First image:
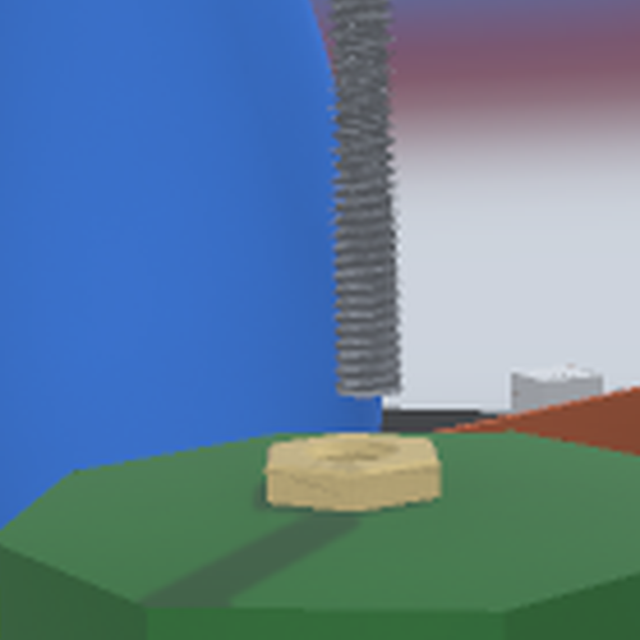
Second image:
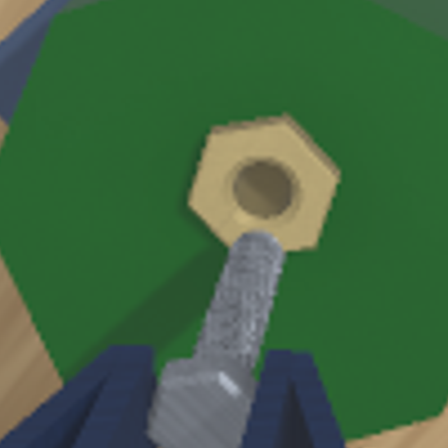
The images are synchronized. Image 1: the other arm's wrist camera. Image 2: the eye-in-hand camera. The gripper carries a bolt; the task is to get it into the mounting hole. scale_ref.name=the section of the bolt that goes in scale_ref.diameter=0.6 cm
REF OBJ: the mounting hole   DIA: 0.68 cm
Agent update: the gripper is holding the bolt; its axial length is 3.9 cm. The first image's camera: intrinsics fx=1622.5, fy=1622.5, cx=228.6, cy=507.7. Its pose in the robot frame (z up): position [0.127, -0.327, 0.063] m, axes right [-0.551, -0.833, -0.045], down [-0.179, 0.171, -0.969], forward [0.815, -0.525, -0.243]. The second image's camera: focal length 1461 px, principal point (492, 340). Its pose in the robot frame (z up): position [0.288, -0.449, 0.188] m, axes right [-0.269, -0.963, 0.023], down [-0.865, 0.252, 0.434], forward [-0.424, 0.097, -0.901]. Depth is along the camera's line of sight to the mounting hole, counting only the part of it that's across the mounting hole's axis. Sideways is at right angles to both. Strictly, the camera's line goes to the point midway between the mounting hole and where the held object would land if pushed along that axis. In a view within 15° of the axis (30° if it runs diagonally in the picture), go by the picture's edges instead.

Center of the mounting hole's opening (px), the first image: (351, 450)
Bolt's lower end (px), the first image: (369, 391)
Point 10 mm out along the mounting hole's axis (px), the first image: (348, 339)
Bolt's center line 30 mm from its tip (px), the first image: (360, 26)
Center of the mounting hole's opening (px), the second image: (262, 193)
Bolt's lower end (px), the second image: (257, 254)
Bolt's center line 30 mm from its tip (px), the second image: (218, 379)
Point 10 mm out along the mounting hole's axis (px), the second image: (251, 226)
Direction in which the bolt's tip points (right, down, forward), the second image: [-0.02, -0.43, 0.90]
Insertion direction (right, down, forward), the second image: [-0.02, -0.43, 0.90]
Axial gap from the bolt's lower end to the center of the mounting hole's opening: 6 mm
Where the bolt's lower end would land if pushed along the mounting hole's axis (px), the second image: (264, 233)
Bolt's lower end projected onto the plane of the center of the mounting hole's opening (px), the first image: (371, 461)

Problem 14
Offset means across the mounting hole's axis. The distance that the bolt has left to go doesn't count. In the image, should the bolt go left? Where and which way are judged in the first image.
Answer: Yes

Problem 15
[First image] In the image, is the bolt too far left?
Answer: No

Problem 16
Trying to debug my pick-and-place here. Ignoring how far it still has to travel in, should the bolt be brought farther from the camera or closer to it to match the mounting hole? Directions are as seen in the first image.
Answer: Farther

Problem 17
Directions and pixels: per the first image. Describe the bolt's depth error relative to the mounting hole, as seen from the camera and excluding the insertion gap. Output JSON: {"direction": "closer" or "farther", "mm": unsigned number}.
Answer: {"direction": "closer", "mm": 5}

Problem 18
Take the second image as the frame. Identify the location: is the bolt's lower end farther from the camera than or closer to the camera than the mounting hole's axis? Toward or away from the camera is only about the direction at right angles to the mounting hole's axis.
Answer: Farther

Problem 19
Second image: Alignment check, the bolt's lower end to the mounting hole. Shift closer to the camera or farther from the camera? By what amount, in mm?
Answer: Closer, 5 mm

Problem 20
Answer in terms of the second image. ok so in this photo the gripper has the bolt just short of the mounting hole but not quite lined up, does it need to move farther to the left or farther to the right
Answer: farther to the left

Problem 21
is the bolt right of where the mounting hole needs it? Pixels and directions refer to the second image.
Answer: yes
